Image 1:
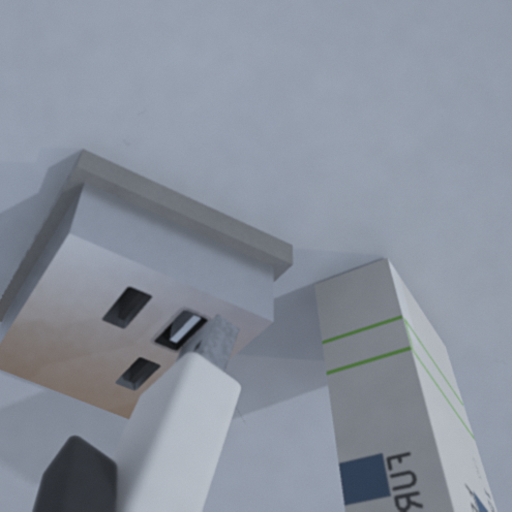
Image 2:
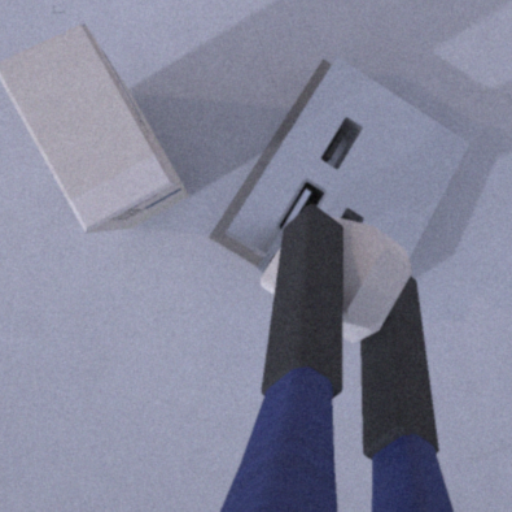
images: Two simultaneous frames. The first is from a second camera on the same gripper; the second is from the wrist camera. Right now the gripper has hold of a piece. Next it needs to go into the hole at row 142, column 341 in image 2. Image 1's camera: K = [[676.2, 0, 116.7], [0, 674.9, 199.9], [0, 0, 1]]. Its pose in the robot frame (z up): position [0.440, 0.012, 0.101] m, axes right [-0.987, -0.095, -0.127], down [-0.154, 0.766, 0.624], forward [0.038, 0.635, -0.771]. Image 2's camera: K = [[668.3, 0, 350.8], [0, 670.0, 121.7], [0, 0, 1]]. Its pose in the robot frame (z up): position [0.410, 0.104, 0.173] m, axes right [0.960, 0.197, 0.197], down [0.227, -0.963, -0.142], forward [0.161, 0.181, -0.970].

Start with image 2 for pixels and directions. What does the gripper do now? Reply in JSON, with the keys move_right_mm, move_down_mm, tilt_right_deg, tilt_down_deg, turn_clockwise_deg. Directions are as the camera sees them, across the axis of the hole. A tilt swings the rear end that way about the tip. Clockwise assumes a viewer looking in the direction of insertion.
{"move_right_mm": 15.7, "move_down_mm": -25.7, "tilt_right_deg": -12, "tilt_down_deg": -9, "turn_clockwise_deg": -2}
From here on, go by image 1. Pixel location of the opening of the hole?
[137, 374]
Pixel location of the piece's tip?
[209, 338]
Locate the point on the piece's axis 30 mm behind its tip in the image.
[149, 489]
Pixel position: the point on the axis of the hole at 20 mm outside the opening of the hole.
[121, 467]
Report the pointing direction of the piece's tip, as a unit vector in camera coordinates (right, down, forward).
[0.38, -0.53, 0.76]
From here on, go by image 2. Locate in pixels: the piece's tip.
[279, 249]
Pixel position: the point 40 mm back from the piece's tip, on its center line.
[361, 282]
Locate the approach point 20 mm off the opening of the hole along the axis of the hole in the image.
[363, 125]
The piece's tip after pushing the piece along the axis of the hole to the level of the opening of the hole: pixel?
[274, 251]
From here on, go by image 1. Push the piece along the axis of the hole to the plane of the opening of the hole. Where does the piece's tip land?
[212, 301]
